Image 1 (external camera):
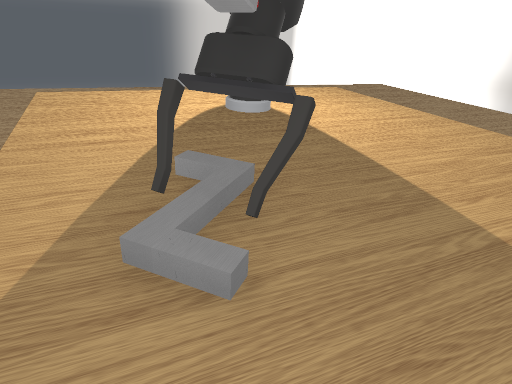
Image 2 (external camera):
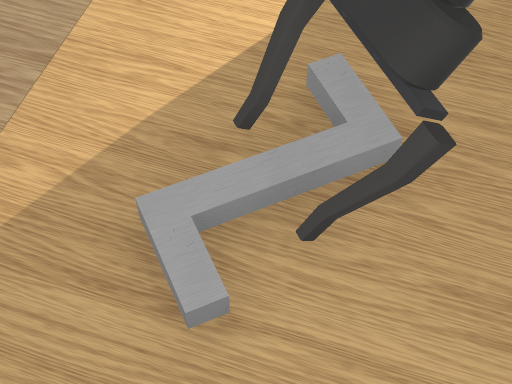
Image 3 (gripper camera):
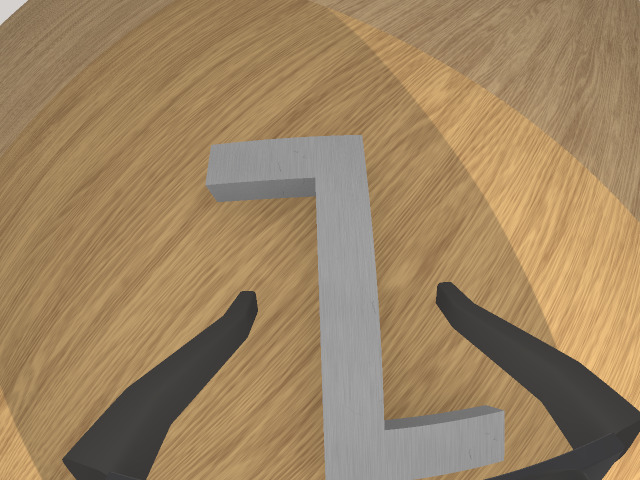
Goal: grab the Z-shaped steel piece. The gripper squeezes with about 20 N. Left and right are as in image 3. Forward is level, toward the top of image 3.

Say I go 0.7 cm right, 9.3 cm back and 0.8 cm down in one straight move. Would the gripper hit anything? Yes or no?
Yes
